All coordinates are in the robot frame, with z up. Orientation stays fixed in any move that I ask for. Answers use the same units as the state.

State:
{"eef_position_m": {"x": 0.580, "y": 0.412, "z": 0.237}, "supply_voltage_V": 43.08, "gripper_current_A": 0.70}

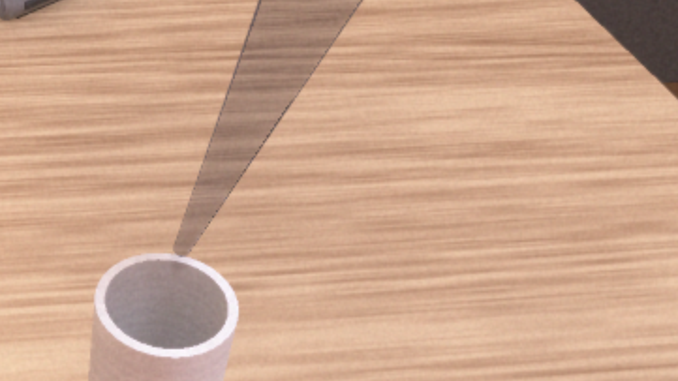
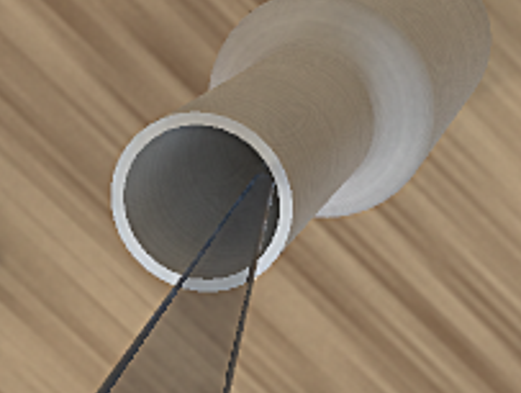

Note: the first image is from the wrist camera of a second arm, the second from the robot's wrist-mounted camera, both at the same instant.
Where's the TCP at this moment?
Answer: {"x": 0.580, "y": 0.412, "z": 0.237}
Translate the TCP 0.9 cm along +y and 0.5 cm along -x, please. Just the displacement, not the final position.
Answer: {"x": -0.005, "y": 0.009, "z": 0.000}
